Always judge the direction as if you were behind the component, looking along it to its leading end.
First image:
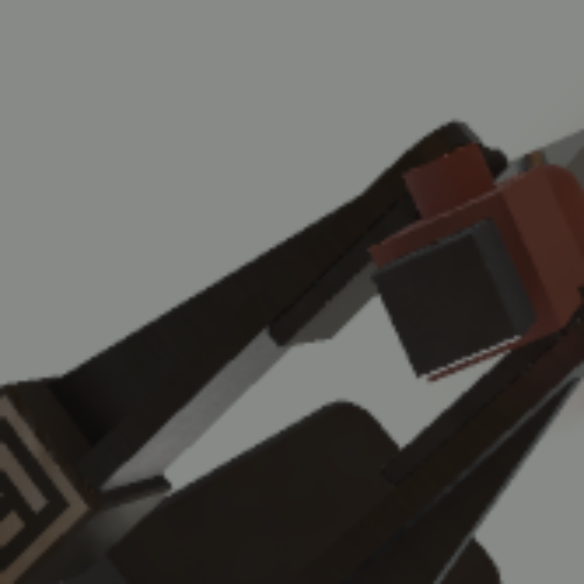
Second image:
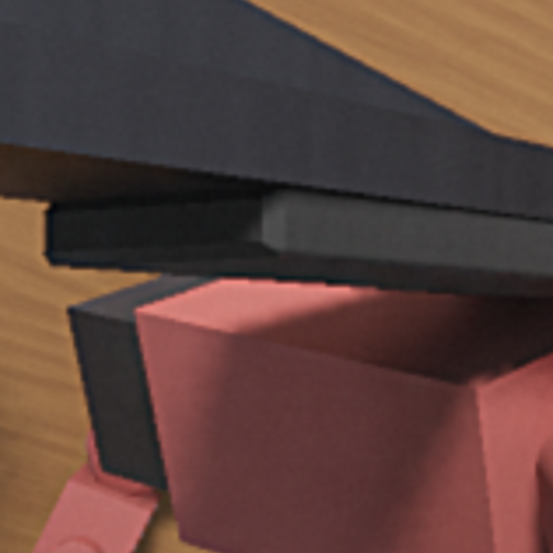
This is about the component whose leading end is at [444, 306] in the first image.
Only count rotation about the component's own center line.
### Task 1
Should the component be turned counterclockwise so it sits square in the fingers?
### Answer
No

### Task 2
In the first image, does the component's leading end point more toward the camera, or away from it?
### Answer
Toward
